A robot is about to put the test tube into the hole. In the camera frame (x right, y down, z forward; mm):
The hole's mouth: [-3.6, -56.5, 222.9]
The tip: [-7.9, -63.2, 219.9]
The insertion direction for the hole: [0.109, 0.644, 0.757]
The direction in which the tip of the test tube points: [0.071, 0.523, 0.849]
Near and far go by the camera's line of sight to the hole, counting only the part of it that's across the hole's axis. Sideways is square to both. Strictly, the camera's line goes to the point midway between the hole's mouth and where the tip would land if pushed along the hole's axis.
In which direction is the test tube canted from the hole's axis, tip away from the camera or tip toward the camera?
Away

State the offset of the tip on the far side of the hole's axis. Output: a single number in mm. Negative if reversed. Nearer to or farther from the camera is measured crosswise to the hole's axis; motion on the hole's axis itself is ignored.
3.5

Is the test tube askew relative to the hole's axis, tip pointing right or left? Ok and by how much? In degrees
Left, 1.2°

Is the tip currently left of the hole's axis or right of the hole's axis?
Left
